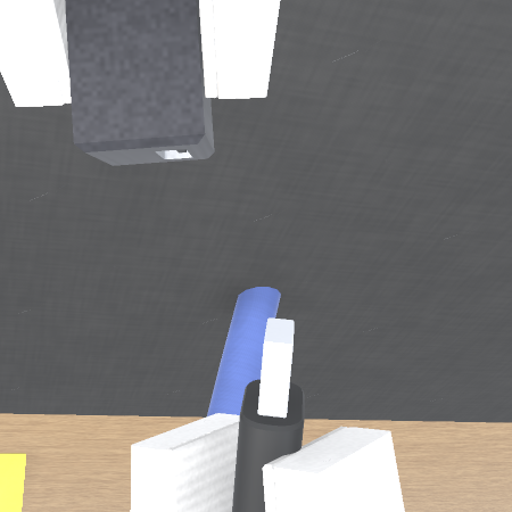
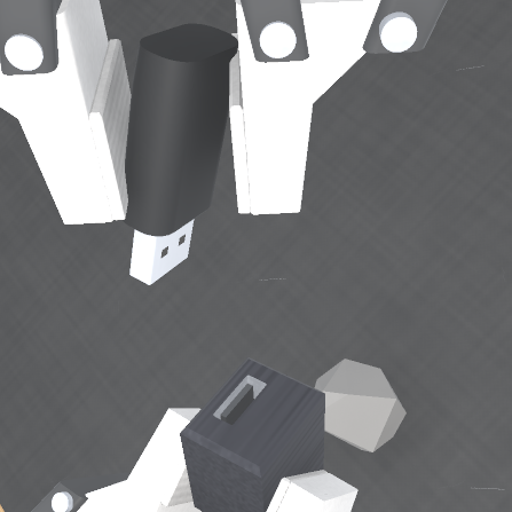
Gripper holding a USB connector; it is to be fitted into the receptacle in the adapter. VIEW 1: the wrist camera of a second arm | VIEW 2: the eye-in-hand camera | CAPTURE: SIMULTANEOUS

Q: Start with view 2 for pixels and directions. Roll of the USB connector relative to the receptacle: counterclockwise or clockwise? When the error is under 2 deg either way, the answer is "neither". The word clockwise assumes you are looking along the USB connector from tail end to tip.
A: Counterclockwise
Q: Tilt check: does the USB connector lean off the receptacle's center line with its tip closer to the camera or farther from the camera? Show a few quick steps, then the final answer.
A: If it were straight, the USB connector would be seen about 50° from end-on
It's seen about 54° from end-on
Its tail end leans 54 - 50 = 4° farther from the camera, so its tip points closer to the camera
So: Closer
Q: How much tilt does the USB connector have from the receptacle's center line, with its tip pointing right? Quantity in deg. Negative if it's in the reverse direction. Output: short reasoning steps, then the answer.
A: Tip at (159, 266)
30 mm back along its center line: (180, 113)
If it were straight, that would be at (131, 117)
The difference has a component of 49.1 px right
At about 6.53 px/mm, that's 49.1 / 6.53 = 7.5 mm
Its tail end leans asin(7.5 / 30) = 14° that way, so its tip points left
So: -14
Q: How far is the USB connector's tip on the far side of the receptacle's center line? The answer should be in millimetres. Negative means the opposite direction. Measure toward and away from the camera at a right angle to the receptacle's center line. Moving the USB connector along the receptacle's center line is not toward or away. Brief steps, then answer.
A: View 2: tip at (159, 266), receptacle at (240, 399)
View 1: tip at (279, 330), receptacle at (174, 154)
Let g be the gap along the axis, d the offset away from view 2's camera, and s the offset to the right in view 2
s ≈ -11.6 mm
In view 2 it looks 25.4 mm out along the axis: 0.63 g + 0.77 d + 0.05 s = 25.4
In view 1 it looks 28.9 mm out along the axis: 0.99 g + 0.08 d + 0.09 s = 28.9
Solving: g = 29.5 mm, d = 9.6 mm
So: 9.6
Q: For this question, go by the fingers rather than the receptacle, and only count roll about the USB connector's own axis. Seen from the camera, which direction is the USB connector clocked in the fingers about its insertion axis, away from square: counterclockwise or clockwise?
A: clockwise
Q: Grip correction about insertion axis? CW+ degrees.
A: -31°
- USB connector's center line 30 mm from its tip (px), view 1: (264, 502)
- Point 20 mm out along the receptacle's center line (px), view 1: (183, 277)
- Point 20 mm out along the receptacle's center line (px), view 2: (233, 330)
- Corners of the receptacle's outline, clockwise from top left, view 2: (247, 374), (267, 384), (232, 425), (212, 415)
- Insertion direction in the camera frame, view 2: [0.02, 0.72, 0.70]
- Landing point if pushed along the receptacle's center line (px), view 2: (179, 372)
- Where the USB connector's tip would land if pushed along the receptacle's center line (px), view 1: (266, 147)
